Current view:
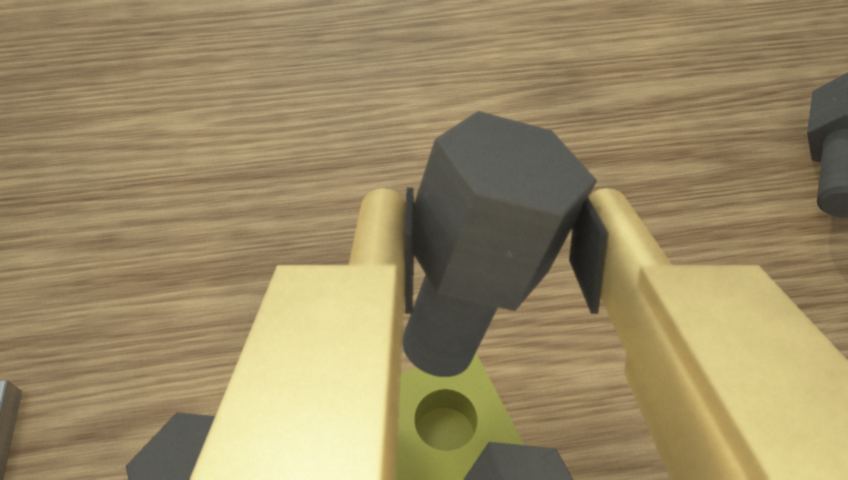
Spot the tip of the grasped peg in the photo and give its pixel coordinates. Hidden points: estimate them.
[435, 351]
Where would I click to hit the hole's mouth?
[445, 419]
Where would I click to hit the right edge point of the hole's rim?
[477, 421]
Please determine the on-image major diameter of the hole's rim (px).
63 px
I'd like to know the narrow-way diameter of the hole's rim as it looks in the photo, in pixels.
61 px
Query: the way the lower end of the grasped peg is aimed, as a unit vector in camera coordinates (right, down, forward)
[-0.25, 0.72, 0.65]
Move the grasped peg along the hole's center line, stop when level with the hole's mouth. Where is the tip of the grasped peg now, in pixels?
[433, 421]
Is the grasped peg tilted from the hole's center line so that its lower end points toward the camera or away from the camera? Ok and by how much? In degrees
Toward, 16 degrees
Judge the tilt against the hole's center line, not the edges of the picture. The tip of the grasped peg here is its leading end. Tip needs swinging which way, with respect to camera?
Away from the camera.
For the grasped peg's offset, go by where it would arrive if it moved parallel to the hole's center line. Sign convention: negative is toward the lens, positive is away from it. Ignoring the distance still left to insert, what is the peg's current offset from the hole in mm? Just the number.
-1
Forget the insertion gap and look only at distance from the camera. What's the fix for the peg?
Move it away from the camera.
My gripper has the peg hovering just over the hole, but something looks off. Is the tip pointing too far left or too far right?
Too far left.
